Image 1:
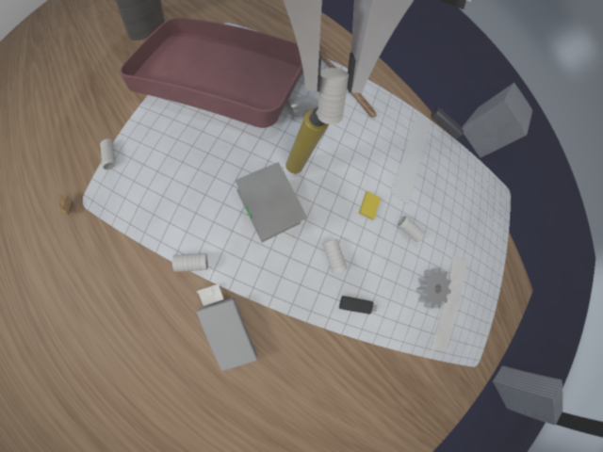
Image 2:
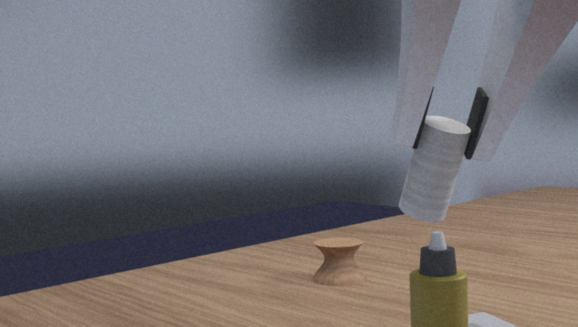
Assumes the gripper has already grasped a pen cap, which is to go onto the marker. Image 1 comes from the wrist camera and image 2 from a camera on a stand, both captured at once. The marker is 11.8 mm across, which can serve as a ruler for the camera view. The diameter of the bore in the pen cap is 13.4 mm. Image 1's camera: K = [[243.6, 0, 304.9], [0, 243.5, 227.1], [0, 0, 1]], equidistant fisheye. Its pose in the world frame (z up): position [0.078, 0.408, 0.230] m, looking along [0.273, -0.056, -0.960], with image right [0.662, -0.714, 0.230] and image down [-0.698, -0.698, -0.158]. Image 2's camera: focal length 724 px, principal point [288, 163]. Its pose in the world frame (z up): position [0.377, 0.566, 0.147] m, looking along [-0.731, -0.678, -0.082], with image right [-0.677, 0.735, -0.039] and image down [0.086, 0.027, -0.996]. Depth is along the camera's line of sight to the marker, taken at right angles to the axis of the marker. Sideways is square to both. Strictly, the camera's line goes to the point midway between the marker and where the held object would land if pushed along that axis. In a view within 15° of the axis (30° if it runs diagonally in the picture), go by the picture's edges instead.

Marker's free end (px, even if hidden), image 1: [322, 109]
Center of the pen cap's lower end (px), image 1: [330, 116]
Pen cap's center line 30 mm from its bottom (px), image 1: [334, 75]
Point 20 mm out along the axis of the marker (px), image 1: [332, 90]
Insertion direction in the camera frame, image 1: [-0.23, 0.16, 0.96]
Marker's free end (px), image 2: [437, 232]
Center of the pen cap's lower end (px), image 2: [421, 211]
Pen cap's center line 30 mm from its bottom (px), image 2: [445, 126]
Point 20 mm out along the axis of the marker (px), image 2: [435, 169]
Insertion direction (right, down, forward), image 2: [0.04, 1.00, 0.08]
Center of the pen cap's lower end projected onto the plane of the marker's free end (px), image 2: [421, 227]
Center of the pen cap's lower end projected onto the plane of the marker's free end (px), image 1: [327, 121]

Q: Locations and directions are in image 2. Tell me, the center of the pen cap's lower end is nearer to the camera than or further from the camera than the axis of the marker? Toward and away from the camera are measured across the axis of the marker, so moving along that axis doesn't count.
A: Further

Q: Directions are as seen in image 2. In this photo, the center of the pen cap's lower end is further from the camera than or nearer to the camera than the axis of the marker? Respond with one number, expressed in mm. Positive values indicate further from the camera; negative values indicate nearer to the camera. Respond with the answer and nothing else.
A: 8.8

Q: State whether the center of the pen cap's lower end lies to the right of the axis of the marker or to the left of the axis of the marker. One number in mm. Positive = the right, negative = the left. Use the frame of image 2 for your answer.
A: -4.8

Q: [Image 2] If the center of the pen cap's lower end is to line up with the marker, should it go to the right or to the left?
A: Right

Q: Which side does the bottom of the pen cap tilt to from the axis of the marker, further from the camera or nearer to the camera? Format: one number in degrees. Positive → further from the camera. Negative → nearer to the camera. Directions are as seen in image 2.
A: 15.1

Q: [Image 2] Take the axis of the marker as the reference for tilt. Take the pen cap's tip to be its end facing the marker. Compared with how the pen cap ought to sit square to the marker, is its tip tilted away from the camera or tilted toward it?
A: Away from the camera

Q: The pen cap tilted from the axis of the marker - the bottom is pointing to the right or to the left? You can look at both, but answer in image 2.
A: Left

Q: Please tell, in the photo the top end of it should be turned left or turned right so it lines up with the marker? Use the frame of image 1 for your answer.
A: right

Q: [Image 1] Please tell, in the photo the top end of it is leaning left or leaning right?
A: left

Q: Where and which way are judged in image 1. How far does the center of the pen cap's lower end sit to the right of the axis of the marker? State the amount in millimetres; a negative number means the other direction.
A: 6.7

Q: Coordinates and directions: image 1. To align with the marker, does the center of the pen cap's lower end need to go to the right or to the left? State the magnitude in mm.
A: Left, 6.7 mm
